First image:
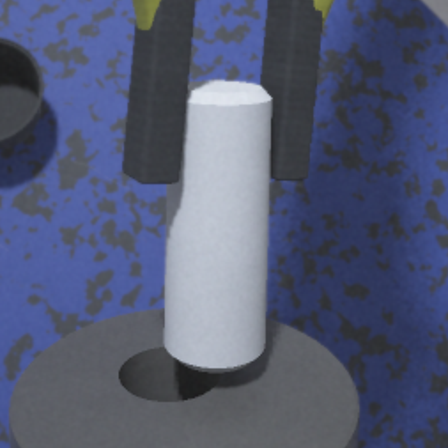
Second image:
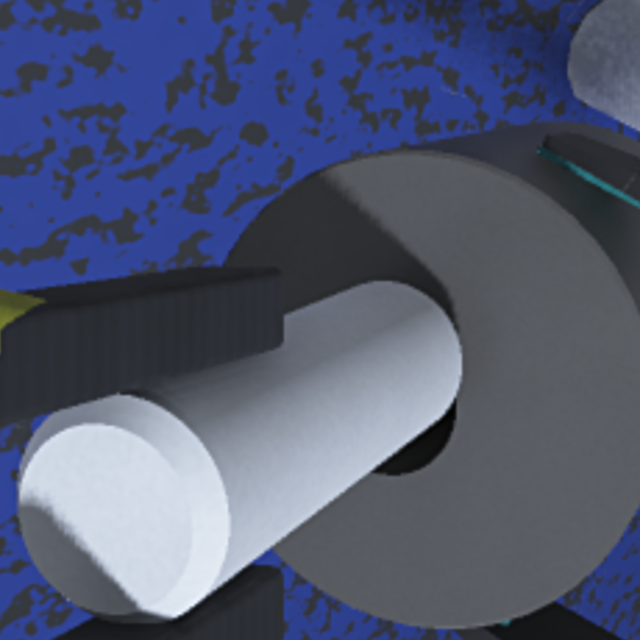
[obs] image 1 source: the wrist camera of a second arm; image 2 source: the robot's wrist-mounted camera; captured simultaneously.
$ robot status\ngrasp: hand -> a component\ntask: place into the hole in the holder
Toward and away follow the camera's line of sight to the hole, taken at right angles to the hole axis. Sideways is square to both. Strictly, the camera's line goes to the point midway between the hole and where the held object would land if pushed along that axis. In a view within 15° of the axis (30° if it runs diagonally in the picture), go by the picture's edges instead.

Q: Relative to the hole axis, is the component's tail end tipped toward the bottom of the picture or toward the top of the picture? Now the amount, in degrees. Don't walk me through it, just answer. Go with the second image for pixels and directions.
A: 0°

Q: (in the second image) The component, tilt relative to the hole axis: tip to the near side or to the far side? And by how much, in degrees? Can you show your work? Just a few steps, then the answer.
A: If it were straight, the component would be seen about 31° from end-on
It's seen about 30° from end-on
Its tail end leans 31 - 30 = 1° to the near side, so its tip points to the far side
Answer: Far side, 1°

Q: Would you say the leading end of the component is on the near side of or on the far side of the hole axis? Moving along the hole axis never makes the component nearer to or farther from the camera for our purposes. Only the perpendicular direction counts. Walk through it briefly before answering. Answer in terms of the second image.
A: The second image: tip at (394,354), hole at (385,402)
The first image: tip at (214,350), hole at (170,372)
Let g be the gap along the axis, d the offset away from the second image's camera, and s the offset downward in the second image
s ≈ -4.6 mm
In the second image it looks -4.0 mm out along the axis: 0.53 g + 0.85 d + 0.02 s = -4.0
In the first image it looks 3.6 mm out along the axis: 0.87 g + 0.27 d - 0.41 s = 3.6
Solving: g = 4.2 mm, d = -7.2 mm
Answer: Near side

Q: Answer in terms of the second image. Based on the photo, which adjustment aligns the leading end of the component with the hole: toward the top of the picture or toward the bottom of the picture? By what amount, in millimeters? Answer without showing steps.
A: Down, 4.6 mm
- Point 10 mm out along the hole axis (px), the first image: (170,322)
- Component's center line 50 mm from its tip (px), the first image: (219,95)
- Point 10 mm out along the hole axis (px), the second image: (347,427)
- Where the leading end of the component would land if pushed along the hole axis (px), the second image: (409,345)
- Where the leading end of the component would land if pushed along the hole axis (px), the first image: (214,371)
